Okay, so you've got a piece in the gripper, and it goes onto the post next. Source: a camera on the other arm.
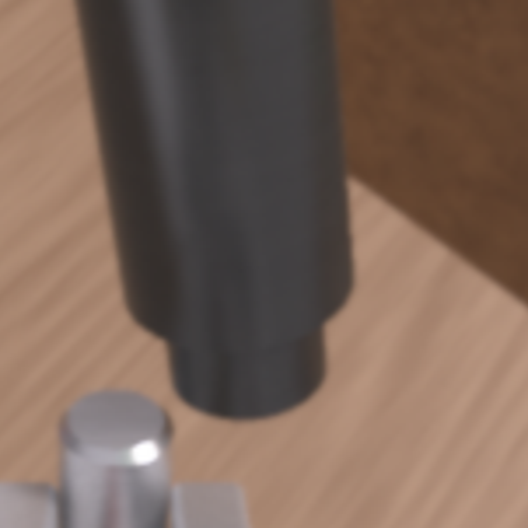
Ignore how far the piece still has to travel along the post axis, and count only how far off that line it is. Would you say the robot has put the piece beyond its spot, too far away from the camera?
Yes
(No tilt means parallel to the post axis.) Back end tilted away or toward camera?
toward
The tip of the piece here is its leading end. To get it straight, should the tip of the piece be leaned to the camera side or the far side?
Lean it 3° to the camera side.
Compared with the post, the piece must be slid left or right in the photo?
Left
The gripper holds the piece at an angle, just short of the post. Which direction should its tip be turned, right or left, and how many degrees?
Left, 9 degrees
